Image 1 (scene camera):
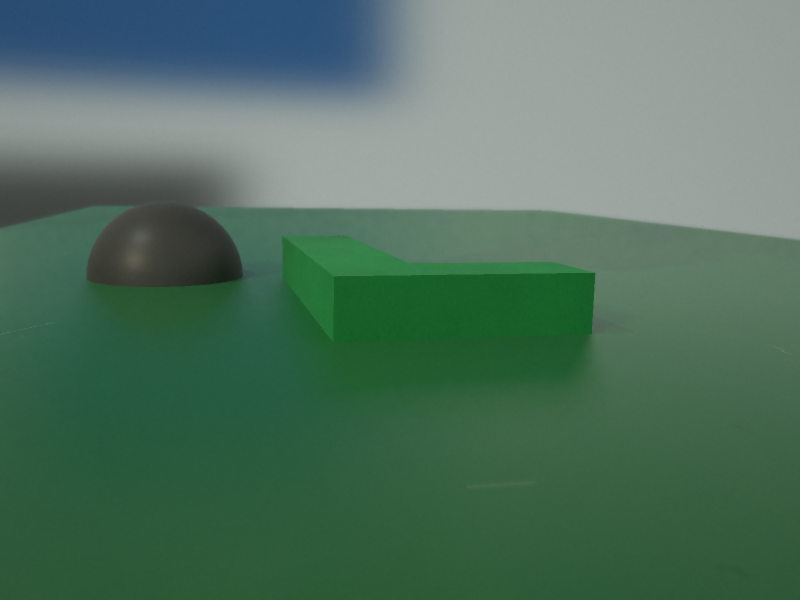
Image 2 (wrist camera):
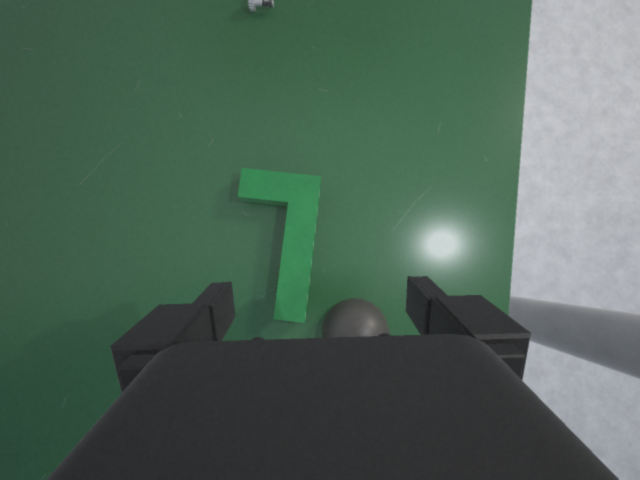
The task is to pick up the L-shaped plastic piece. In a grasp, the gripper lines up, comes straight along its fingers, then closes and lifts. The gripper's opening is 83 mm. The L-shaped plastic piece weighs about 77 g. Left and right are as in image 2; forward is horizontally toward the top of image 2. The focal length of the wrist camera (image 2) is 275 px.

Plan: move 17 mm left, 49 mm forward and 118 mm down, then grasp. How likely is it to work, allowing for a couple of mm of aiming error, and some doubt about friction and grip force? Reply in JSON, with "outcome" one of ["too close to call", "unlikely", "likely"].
{"outcome": "likely"}

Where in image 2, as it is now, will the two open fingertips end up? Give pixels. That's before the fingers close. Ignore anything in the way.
(257, 231) and (346, 228)

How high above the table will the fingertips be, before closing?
11 mm
